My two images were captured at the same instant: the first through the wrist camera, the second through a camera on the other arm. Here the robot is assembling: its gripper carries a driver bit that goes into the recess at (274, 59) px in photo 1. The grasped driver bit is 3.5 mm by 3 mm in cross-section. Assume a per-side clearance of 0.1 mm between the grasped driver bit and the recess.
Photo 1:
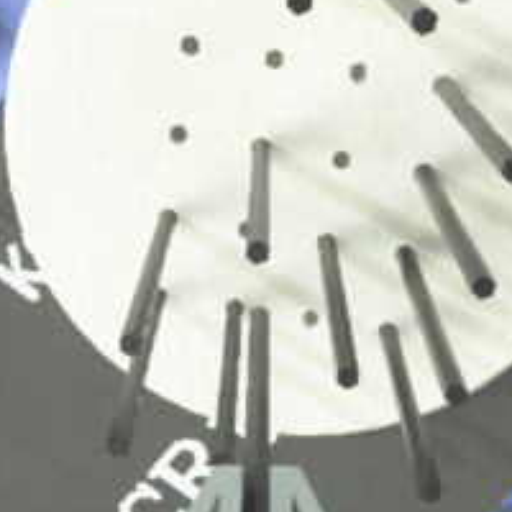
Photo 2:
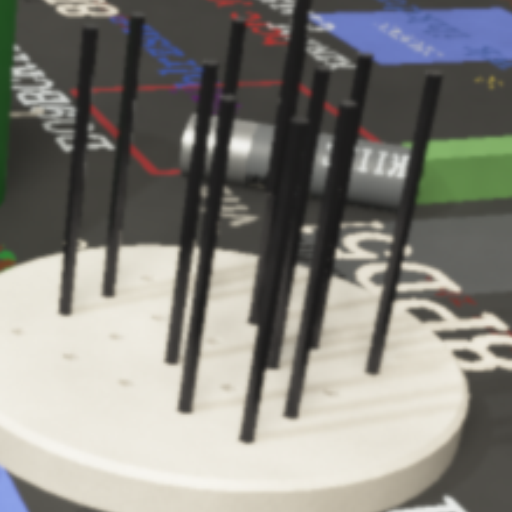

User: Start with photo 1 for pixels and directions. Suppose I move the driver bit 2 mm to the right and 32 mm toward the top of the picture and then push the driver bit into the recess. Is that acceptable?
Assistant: Not yet. Twist the driver bit 8° clockwise, as seen from its tail end. Then make that move, and slide it straight in.
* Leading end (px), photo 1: (259, 315)
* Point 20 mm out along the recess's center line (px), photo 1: (275, 77)
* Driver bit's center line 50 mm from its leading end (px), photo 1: (256, 467)
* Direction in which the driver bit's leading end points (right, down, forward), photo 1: [0.04, -0.43, 0.90]
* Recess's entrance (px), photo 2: (116, 336)
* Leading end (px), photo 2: (272, 193)
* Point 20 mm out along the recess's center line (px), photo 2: (126, 252)
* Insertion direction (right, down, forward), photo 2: [-0.04, 0.85, 0.53]
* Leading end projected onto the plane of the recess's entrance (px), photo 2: (241, 385)
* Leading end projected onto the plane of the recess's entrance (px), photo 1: (261, 237)
